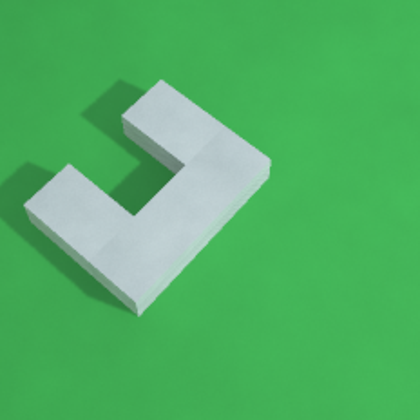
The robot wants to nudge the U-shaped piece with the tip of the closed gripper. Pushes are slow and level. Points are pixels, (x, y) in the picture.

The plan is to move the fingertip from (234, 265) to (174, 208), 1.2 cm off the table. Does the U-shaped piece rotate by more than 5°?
No.
